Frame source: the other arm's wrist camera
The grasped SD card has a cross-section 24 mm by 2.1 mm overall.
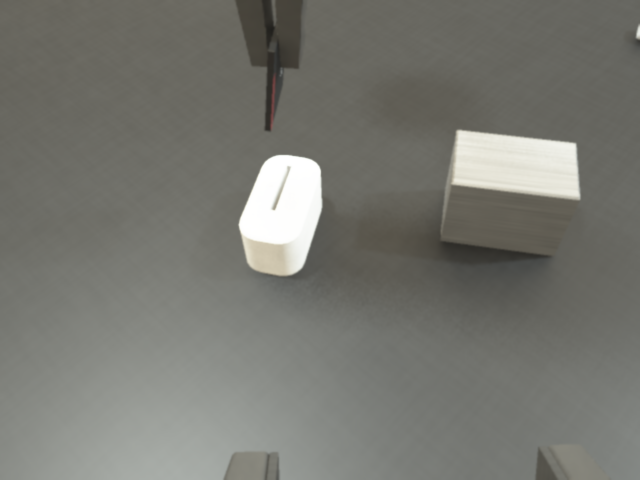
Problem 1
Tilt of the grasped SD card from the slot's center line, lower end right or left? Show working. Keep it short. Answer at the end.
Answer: Lower end at [274, 107]
20 mm back along its center line: [276, 59]
If it were straight, that would be at [268, 57]
The difference has a component of 8.2 px right
At about 3.18 px/mm, that's 8.2 / 3.18 = 2.6 mm
Its back end leans asin(2.6 / 20) = 7° that way, so its lower end points left
Answer: Left

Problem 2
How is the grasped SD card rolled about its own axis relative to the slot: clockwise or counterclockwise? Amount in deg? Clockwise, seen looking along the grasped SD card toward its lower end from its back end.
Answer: 6 degrees counterclockwise

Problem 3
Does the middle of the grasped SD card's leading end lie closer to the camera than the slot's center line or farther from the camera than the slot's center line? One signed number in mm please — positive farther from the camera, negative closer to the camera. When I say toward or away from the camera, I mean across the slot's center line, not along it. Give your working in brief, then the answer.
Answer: Lower end at [274, 107], slot at [281, 187]
Gap along the axis ≈ 39.8 mm
Pushed straight in, it lands at [283, 186]
Its miss has a component of 0.7 px farther from the camera
Scale that way ≈ 1.88 px/mm
Offset = 0.7 / 1.88 = 0.4 mm
Answer: 0.4

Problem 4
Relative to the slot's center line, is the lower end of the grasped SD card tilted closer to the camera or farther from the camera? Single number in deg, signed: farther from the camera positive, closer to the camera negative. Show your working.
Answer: If it were straight, the grasped SD card would be seen about 50° from end-on
It's seen about 48° from end-on
Its back end leans 50 - 48 = 2° closer to the camera, so its lower end points farther from the camera
Answer: 2
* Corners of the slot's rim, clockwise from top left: [286, 164], [292, 165], [275, 211], [268, 210]
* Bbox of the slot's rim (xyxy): [268, 164, 292, 211]
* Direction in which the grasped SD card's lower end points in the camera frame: [-0.11, 0.58, 0.81]
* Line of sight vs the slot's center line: 43 degrees
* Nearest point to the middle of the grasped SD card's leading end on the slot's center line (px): [271, 108]
